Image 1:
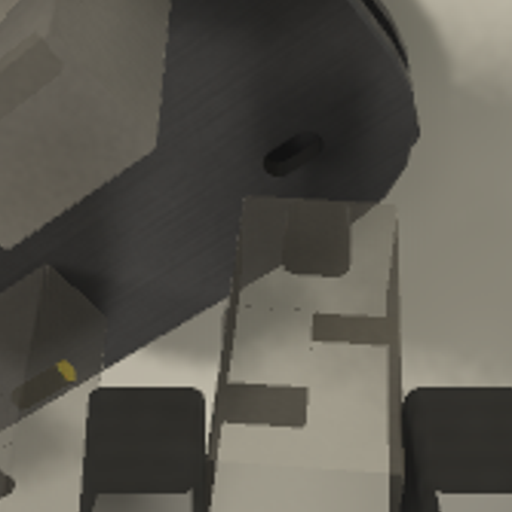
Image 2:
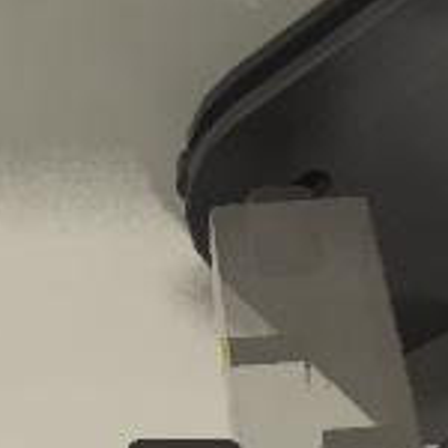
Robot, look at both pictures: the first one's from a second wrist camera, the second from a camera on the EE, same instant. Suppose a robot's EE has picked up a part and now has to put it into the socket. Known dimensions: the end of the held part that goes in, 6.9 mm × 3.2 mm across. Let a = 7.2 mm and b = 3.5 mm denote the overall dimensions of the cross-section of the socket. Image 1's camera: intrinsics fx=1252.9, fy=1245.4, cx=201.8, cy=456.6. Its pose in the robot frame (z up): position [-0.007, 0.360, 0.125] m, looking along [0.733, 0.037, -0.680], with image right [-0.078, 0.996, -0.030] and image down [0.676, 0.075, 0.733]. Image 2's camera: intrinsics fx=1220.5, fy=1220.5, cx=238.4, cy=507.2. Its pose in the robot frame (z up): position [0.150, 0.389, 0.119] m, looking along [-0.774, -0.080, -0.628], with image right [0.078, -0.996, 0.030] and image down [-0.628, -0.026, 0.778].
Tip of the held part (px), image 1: [319, 212]
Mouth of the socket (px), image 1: [292, 154]
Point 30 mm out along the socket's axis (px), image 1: [299, 340]
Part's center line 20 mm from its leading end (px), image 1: [312, 322]
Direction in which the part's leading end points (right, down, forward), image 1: [0.10, -0.67, 0.73]
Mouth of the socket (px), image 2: [302, 192]
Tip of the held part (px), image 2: [279, 197]
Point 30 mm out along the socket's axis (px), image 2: [322, 390]
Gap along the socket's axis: 6 mm
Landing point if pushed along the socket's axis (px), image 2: [276, 165]
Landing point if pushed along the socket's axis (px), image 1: [317, 182]
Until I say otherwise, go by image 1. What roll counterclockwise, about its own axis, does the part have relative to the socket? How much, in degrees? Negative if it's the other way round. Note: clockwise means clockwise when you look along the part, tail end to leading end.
-39
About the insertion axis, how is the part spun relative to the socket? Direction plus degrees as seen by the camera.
CW 39°
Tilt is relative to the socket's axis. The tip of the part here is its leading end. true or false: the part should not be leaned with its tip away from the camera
true
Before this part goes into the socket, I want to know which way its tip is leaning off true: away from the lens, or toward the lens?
Away from the lens
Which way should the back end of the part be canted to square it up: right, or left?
It should be canted right.
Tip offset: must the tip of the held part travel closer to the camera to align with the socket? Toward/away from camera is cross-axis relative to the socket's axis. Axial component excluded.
Yes
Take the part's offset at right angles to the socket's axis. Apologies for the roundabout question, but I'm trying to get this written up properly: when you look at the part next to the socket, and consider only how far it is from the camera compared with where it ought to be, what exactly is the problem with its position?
It's too far from the camera
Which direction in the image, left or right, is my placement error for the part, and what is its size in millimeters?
Right, 3 mm
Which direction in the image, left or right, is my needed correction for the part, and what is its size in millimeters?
Left, 3 mm
